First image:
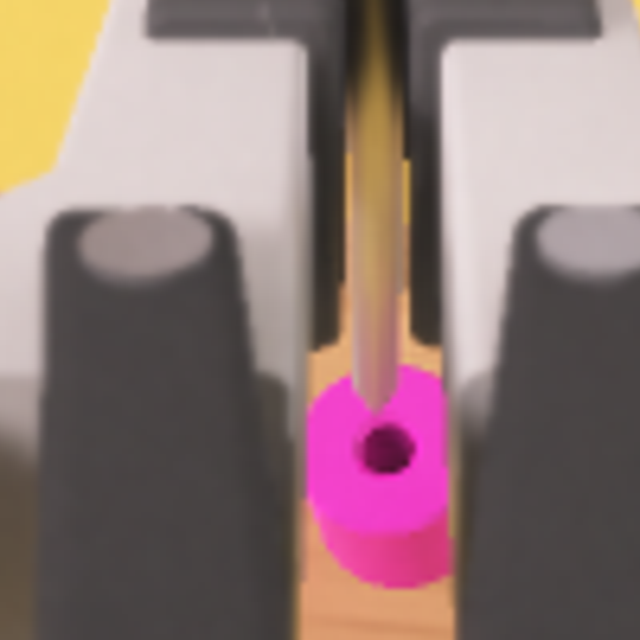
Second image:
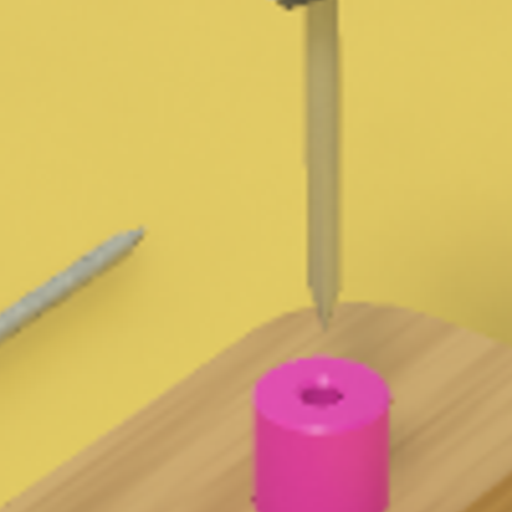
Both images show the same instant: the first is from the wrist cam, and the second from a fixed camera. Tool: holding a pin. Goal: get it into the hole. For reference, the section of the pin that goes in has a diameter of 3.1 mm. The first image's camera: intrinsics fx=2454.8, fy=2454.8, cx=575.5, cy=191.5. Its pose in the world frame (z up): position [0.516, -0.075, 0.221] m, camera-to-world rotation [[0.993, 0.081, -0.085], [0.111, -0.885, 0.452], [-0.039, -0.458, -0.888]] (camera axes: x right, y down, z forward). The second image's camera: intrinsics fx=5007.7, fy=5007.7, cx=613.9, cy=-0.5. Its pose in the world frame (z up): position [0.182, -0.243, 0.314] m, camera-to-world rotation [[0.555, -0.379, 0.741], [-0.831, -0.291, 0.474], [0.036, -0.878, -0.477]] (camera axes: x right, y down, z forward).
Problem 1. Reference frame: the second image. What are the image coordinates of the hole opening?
(321, 391)
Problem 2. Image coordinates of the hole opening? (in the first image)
(387, 446)
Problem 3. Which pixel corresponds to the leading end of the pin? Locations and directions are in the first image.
(376, 412)
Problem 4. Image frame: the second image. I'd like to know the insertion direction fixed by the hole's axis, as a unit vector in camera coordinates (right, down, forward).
[-0.04, 0.88, 0.48]
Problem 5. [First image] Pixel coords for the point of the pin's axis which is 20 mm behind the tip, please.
(375, 257)
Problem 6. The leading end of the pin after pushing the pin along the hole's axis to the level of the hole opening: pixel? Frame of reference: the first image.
(387, 449)
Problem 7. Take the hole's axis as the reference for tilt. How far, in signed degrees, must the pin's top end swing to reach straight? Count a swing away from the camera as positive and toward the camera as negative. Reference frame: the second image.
-8°
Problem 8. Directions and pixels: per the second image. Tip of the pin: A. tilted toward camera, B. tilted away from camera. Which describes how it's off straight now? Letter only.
A
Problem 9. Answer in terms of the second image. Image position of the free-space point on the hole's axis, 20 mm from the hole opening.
(323, 201)
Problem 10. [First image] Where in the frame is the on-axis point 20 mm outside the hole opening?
(351, 325)
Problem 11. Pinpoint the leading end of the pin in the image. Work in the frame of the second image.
(325, 329)
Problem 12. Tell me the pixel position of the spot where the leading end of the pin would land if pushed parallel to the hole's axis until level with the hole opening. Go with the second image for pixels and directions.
(324, 392)
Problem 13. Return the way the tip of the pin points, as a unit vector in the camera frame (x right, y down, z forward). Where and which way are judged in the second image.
[-0.01, 0.93, 0.36]
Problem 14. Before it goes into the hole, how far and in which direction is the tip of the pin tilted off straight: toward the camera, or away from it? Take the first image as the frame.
3° toward the camera
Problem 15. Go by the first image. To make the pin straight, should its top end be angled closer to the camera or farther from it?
It should be angled closer to the camera.
